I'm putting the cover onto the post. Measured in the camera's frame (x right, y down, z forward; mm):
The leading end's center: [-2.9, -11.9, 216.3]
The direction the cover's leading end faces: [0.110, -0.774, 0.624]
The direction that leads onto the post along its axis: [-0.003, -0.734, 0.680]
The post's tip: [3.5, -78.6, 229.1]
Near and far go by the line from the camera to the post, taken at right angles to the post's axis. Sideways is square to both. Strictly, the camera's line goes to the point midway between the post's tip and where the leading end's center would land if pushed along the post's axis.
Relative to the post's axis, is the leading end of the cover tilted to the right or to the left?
Right
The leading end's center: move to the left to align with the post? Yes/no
No
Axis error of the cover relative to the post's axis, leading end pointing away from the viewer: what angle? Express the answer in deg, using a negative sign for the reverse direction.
-4
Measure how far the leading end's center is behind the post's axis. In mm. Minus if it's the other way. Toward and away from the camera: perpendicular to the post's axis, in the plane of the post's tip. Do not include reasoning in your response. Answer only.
36
